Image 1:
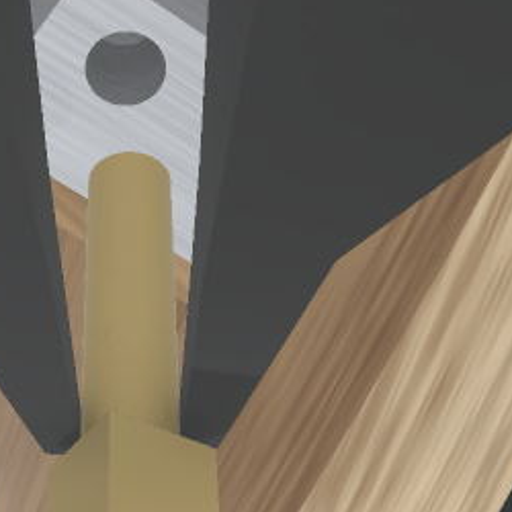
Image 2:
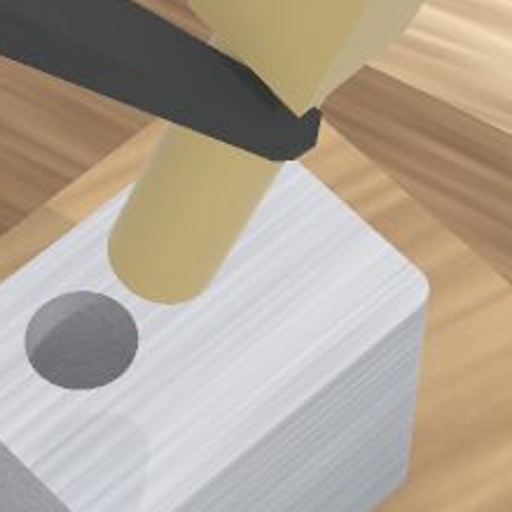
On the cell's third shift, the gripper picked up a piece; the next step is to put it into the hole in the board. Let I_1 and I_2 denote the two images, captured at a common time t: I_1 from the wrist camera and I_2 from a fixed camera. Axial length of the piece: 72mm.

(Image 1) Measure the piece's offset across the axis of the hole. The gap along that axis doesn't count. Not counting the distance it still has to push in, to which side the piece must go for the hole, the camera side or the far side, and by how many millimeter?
To the camera side, 9.8 mm.

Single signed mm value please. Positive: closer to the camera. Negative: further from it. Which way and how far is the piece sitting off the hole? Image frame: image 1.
-9.8

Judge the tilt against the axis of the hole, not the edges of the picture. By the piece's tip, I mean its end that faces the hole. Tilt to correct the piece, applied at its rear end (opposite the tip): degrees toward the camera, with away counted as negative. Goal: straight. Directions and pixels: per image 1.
16°

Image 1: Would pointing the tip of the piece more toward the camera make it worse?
Yes

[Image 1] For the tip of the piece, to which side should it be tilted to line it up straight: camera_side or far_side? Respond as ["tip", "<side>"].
["tip", "far_side"]
